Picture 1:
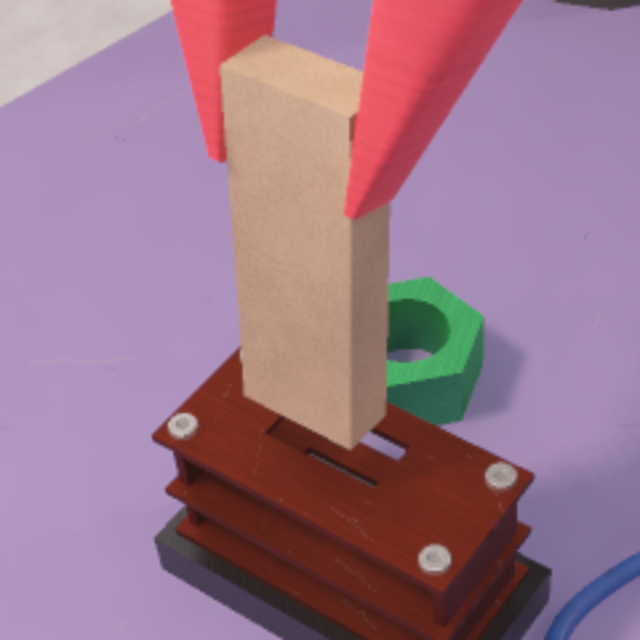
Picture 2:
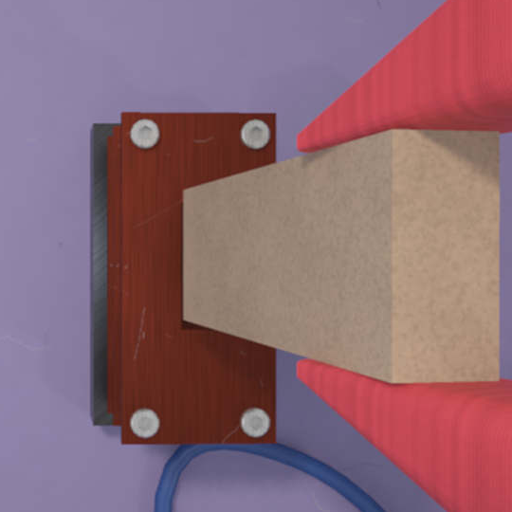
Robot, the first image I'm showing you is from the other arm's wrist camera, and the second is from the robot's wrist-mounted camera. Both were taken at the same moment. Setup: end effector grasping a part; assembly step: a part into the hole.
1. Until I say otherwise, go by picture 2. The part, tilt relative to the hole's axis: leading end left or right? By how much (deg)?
left, 5 degrees
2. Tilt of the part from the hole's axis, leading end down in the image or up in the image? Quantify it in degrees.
0 degrees
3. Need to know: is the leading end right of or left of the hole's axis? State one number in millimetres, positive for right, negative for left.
-3.0
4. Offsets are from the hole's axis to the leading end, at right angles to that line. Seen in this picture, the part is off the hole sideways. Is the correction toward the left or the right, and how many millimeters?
Toward the right, 3.0 mm
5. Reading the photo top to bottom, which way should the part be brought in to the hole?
Toward the bottom
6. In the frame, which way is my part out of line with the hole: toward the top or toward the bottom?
top
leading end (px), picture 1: (314, 405)
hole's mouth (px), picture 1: (336, 439)
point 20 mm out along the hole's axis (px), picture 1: (330, 380)
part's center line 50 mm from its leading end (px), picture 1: (309, 224)
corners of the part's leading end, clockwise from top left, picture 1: (244, 395), (280, 362), (385, 414), (350, 449)
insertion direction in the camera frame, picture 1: [0.06, 0.65, 0.76]
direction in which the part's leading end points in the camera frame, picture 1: [0.00, 0.71, 0.71]
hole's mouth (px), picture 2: (212, 266)
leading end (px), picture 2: (212, 254)
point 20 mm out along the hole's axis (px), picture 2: (233, 267)
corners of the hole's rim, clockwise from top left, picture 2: (181, 203), (242, 203), (242, 329), (181, 329)
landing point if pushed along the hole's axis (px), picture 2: (199, 255)
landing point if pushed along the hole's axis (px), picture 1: (319, 443)
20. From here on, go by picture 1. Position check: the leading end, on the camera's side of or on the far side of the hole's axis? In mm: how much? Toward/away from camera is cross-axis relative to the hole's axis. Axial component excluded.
camera's side, 0.5 mm
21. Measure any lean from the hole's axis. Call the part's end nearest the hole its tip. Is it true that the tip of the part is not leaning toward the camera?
No
